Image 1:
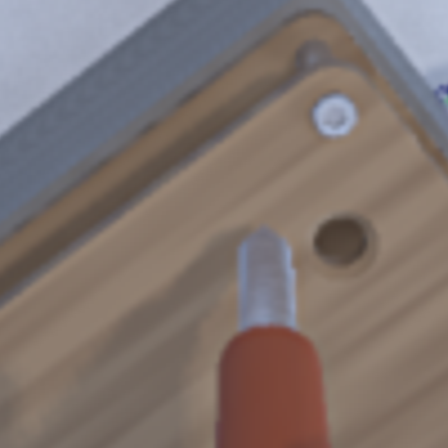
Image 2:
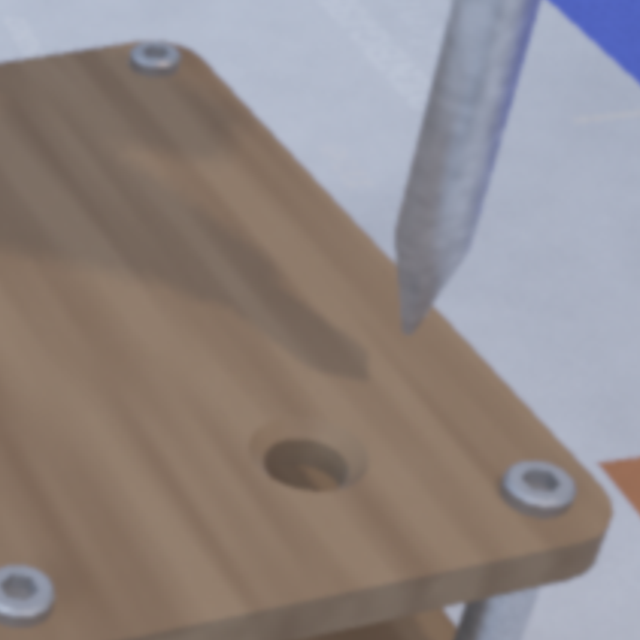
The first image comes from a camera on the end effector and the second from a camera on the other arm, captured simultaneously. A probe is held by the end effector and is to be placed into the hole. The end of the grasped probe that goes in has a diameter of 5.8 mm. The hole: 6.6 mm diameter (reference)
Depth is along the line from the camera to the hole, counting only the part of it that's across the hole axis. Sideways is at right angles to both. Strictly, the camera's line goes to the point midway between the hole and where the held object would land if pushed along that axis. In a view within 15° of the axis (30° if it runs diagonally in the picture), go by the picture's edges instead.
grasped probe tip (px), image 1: (264, 228)
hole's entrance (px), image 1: (341, 245)
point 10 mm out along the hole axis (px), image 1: (350, 277)
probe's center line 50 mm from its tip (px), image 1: (272, 427)
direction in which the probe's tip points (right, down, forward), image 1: [0.05, -0.32, 0.95]
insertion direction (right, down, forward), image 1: [0.00, -0.32, 0.95]
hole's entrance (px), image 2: (308, 453)
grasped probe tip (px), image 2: (408, 332)
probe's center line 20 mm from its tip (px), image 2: (468, 105)
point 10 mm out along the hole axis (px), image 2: (331, 352)
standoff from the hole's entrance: 6 mm
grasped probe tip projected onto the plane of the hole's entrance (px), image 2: (391, 395)
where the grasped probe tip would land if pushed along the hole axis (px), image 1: (260, 209)
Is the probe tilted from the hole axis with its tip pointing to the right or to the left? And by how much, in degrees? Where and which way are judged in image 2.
0°
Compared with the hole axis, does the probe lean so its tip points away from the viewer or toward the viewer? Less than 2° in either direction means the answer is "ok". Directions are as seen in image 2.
toward
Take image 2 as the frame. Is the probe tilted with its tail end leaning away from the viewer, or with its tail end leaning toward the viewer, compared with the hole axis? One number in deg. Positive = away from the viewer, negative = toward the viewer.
3
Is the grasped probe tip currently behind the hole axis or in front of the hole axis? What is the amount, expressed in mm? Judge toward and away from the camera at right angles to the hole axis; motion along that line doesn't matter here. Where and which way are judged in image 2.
behind, 10 mm
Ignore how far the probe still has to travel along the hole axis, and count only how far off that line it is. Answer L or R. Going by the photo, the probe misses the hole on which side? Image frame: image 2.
R
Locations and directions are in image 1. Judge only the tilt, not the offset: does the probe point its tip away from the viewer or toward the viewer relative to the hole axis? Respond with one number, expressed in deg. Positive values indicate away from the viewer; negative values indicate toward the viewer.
1
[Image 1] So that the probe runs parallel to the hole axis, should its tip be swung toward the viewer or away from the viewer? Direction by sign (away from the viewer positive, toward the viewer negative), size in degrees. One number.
-1
